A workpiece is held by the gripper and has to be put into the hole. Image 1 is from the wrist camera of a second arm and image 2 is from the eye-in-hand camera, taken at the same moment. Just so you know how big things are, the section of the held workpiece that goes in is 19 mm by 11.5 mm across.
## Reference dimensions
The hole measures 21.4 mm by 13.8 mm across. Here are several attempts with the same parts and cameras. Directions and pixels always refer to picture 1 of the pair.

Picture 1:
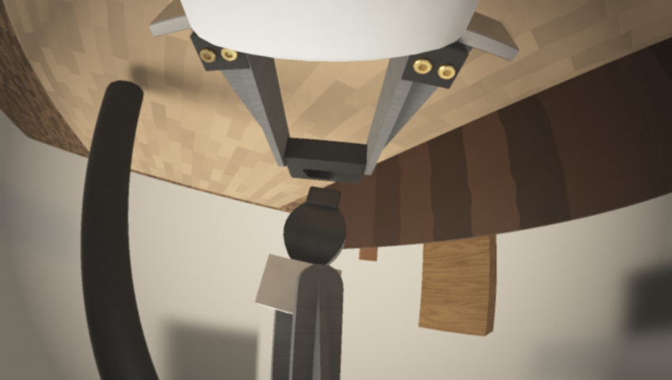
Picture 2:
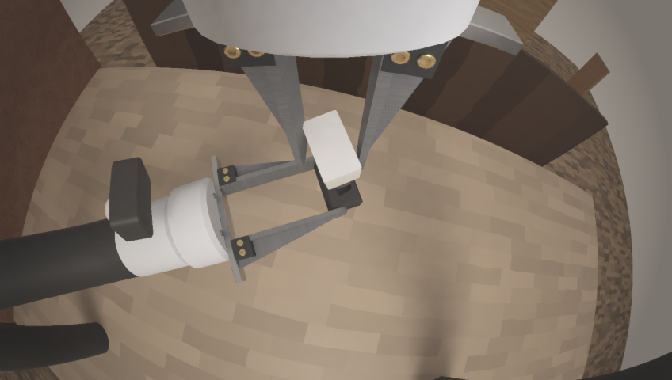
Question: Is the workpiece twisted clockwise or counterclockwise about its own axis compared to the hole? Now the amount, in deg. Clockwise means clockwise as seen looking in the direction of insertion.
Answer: 3° counterclockwise
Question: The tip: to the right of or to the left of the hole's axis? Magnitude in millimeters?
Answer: 5 mm right
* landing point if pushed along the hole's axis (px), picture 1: (327, 172)

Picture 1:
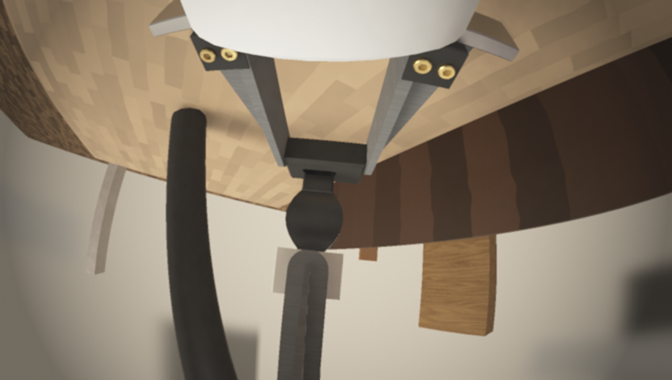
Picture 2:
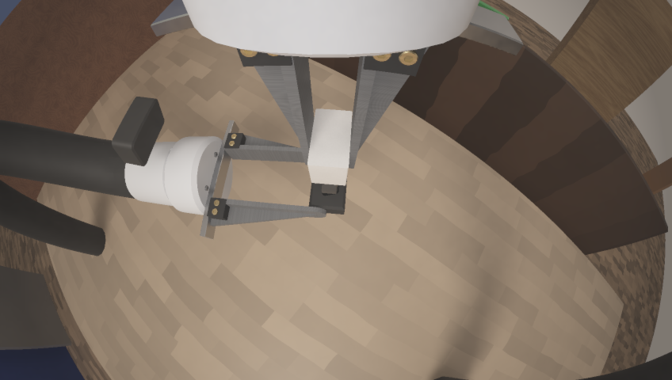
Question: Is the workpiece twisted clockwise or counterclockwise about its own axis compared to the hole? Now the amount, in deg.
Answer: 0°
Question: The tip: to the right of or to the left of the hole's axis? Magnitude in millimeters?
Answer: 0 mm
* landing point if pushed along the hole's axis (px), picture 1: (319, 174)

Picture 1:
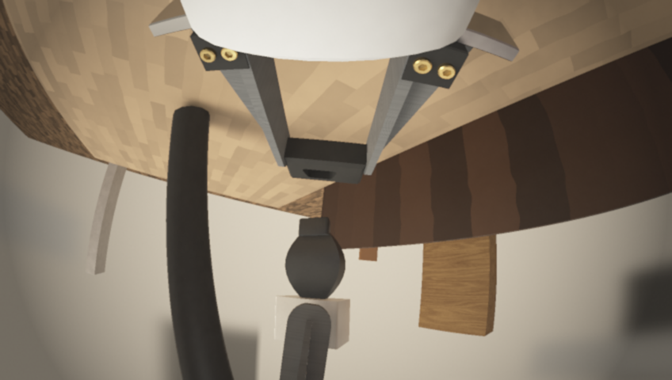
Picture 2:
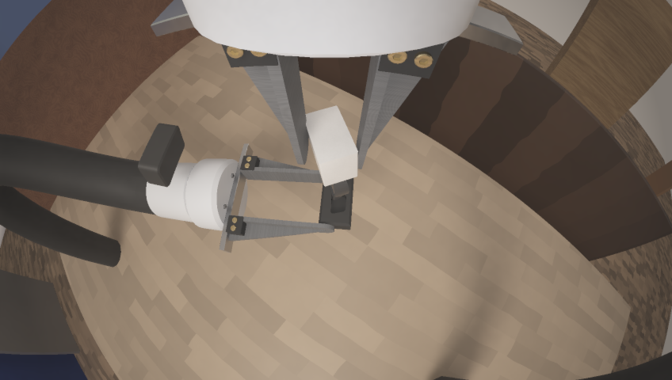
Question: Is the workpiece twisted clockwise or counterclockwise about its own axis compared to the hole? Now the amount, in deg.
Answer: 22° counterclockwise
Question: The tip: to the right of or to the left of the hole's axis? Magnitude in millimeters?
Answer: 2 mm right
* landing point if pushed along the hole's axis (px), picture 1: (322, 174)

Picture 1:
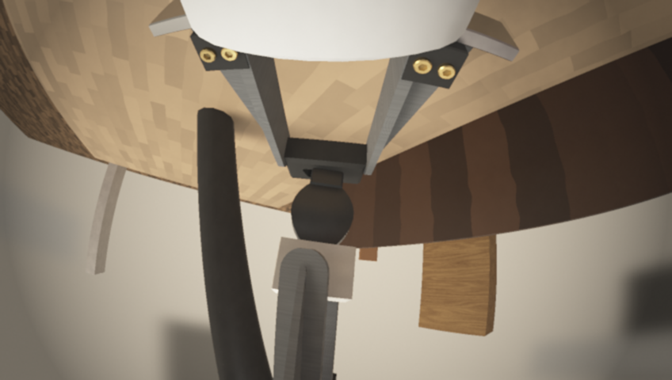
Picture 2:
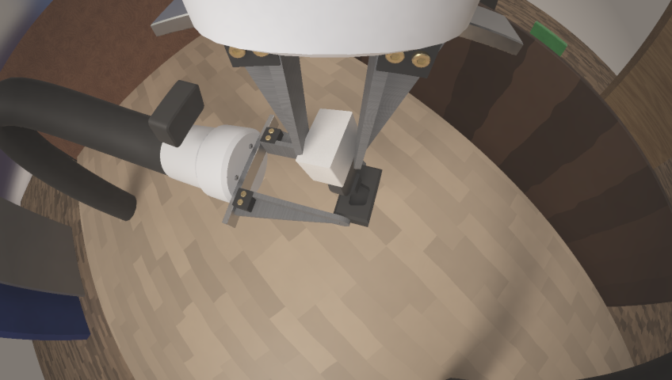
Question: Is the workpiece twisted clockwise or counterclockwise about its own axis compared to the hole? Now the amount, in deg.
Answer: 4° clockwise
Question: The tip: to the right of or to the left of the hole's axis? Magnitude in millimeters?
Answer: 5 mm right
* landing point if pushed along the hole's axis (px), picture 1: (327, 171)
